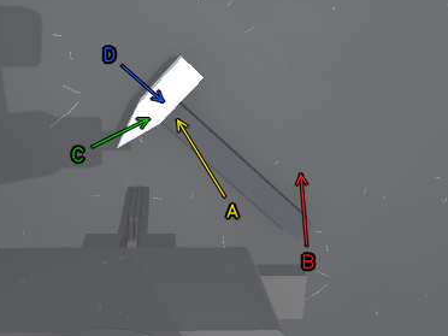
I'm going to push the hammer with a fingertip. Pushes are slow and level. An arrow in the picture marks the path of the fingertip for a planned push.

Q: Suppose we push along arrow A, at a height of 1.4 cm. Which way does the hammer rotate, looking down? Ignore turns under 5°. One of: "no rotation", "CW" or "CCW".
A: CCW
